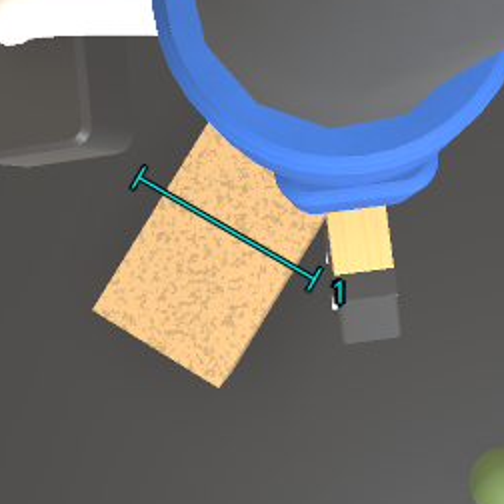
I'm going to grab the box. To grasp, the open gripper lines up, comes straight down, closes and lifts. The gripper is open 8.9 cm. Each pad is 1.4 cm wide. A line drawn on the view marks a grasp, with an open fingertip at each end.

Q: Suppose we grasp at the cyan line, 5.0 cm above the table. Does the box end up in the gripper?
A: Yes
